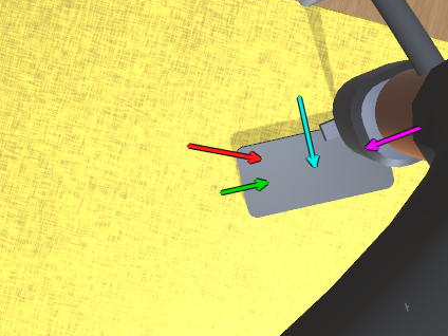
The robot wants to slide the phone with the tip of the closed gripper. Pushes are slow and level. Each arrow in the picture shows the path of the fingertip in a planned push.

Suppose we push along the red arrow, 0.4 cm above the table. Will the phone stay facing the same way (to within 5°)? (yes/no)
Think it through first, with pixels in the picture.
The push goes from (189, 145) to (259, 158).
In the picture, it goes mostly right.
The center of mass is at (314, 167).
The push's line passes through the center of mass.
Pushing right, through the center of mass, slides it with almost no turn.
Answer: yes
